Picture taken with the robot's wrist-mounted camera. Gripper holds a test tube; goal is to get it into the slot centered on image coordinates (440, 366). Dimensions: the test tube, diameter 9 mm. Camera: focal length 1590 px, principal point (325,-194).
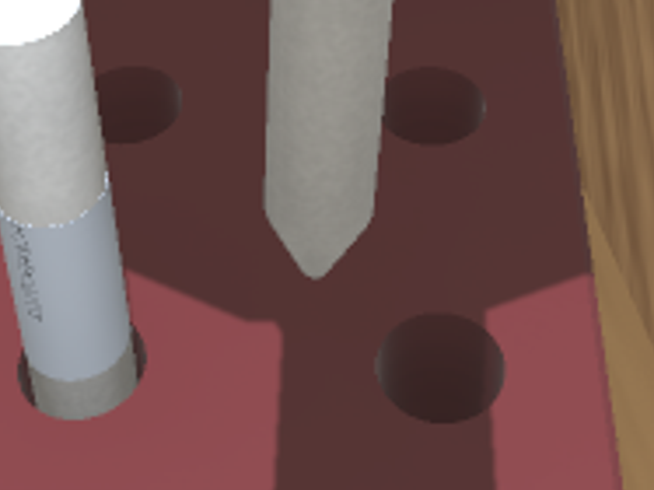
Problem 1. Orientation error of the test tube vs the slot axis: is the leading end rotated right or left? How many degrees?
left, 4°
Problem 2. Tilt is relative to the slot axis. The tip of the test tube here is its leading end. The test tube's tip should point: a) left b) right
b
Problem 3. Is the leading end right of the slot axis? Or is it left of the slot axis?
left
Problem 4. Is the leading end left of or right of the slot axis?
left
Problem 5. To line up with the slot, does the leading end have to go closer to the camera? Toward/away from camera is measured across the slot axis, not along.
yes
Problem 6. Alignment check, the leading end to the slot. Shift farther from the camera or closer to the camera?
closer
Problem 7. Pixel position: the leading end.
(314,267)
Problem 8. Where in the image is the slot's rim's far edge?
(438,312)
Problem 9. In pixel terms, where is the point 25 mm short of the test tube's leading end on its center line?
(328,54)
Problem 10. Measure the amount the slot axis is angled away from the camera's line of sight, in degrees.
36°
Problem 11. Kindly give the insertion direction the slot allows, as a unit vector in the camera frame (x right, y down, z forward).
[0.02, 0.82, 0.57]
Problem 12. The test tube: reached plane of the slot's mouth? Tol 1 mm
no
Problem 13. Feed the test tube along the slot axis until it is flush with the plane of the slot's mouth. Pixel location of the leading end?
(317,334)
